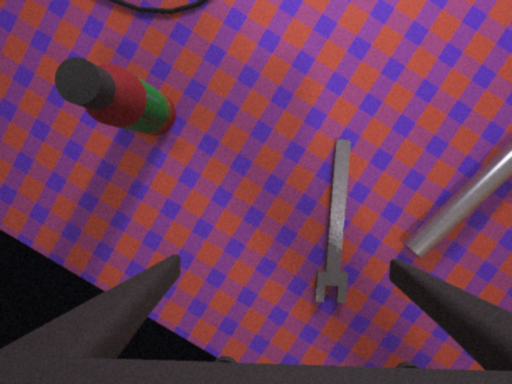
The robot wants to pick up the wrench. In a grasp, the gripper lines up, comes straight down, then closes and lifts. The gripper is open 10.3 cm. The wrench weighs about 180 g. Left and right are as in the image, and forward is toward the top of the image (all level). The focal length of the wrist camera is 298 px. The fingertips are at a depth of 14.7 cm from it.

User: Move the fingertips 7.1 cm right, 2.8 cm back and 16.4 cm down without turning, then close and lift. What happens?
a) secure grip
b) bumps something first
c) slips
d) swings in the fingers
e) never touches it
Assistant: a

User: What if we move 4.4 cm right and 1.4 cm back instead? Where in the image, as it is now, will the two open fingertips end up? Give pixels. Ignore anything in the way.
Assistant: [269, 293] and [479, 298]

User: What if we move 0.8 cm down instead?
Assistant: [184, 259] and [382, 263]
